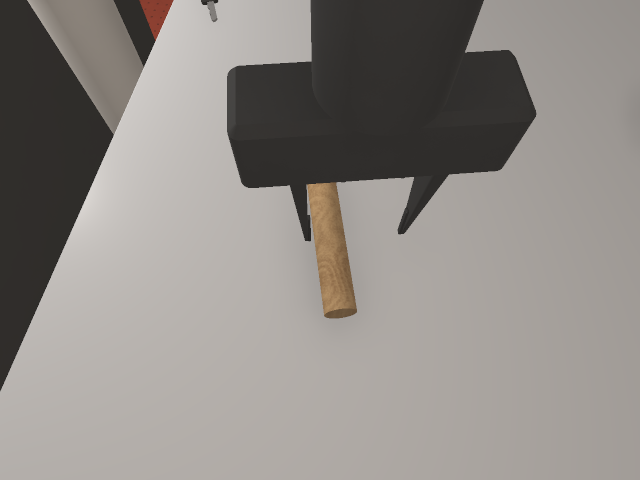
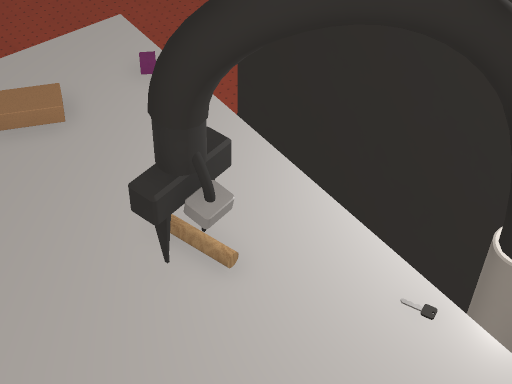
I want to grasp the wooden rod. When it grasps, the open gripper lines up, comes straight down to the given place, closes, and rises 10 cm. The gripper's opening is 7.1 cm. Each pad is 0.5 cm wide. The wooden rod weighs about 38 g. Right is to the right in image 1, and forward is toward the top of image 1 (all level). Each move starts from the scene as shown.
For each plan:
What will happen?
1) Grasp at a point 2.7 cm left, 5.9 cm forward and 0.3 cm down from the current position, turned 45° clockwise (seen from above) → It slips out as the fingers close.
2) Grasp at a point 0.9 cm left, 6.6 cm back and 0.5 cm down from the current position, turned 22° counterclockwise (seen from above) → It slips out as the fingers close.
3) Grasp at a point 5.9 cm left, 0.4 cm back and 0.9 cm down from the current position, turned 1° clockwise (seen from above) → A finger hits the wooden rod on the way in.
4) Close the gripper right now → It's held firmly, and lifts cleanly.
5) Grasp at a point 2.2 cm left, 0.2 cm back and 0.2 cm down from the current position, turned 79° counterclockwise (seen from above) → A finger hits the wooden rod on the way in.
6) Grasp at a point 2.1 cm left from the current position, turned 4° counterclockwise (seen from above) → It's held firmly, and lifts cleanly.
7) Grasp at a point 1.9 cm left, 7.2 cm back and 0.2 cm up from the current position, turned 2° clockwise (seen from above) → The fingers miss it, and close on air.
